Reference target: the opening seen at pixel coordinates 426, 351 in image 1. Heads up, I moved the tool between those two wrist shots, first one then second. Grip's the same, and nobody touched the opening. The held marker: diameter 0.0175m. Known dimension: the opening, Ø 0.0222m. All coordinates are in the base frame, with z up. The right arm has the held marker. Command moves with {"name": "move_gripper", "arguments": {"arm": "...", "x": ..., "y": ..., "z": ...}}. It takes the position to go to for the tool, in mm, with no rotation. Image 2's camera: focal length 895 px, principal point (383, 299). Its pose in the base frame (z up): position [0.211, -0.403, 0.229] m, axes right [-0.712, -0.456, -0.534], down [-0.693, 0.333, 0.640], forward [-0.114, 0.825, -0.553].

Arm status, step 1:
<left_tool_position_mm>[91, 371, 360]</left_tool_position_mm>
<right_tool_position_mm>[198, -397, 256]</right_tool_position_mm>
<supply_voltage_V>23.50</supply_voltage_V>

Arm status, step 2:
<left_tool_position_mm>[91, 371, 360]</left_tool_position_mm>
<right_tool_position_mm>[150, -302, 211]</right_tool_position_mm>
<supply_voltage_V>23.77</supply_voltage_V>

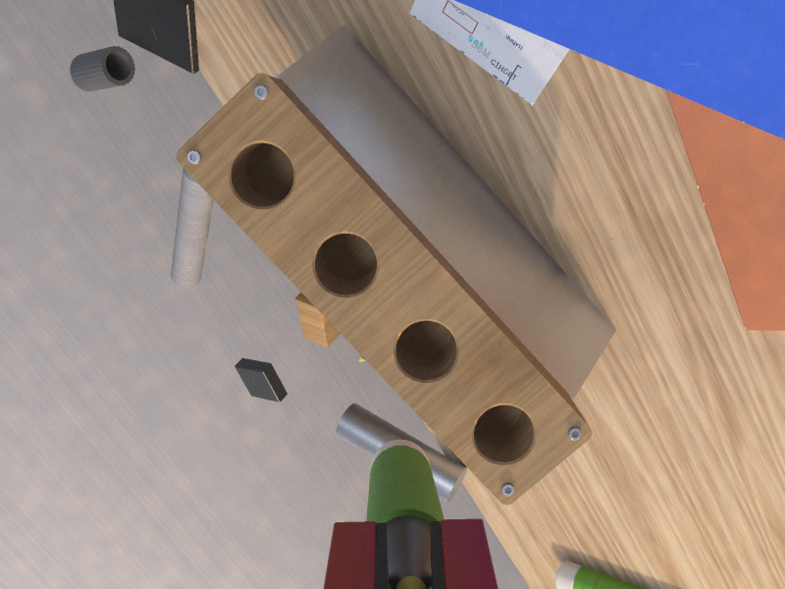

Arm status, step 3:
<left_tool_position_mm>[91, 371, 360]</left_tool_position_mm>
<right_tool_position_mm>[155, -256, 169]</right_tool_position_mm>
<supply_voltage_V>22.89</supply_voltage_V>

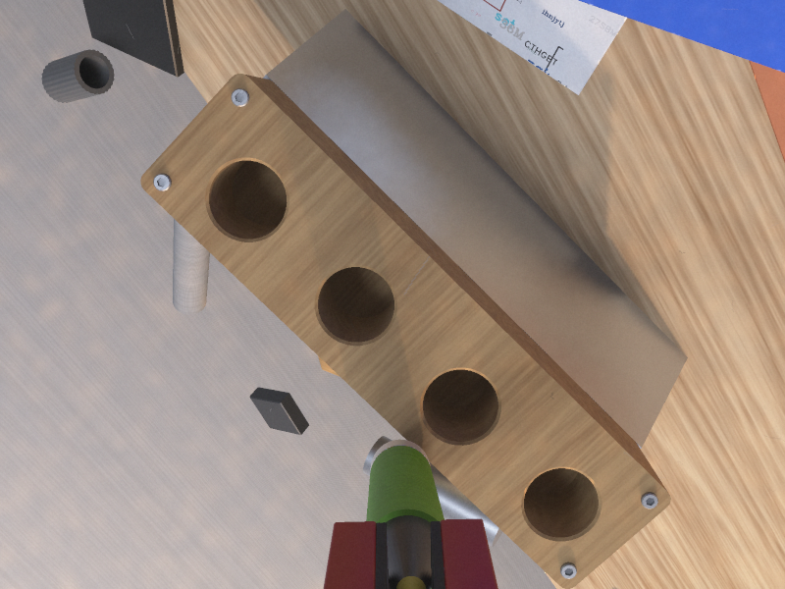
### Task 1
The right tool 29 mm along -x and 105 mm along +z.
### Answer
{"name": "move_gripper", "arguments": {"arm": "right", "x": 126, "y": -256, "z": 274}}
